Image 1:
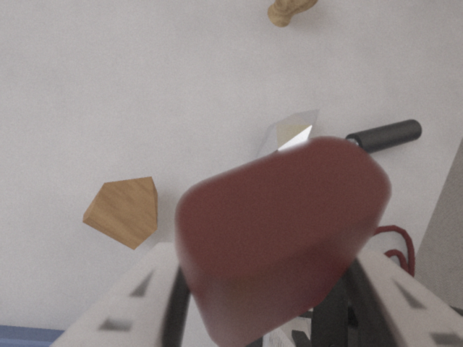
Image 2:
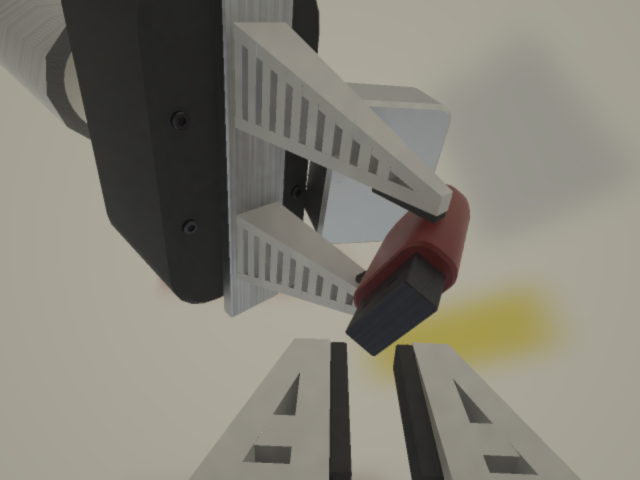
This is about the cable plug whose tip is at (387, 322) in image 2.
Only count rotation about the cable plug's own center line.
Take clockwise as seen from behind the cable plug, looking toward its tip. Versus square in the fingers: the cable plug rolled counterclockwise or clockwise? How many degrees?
28° counterclockwise
